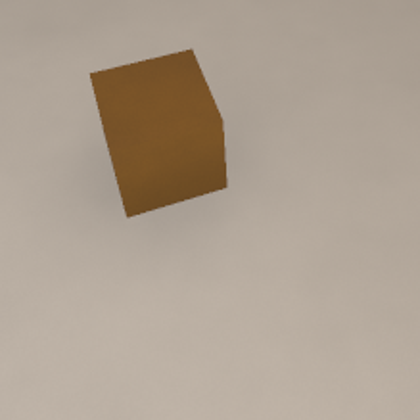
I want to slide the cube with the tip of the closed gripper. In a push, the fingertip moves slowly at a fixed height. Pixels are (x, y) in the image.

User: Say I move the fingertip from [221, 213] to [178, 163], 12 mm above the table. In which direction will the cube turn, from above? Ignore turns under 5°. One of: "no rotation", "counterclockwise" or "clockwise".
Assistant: no rotation
